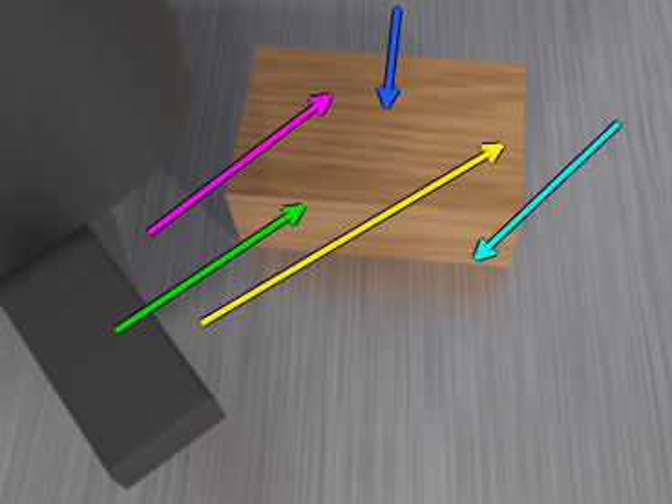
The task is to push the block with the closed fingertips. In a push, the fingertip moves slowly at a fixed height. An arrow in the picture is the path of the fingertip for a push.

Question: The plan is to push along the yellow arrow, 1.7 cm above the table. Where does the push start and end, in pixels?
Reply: From (203, 322) to (500, 146)

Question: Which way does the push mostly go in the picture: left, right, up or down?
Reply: right

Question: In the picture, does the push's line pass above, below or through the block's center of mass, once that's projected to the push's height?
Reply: Below it

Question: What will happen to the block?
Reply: It slides, and turns counterclockwise by about 30° (seen from above).
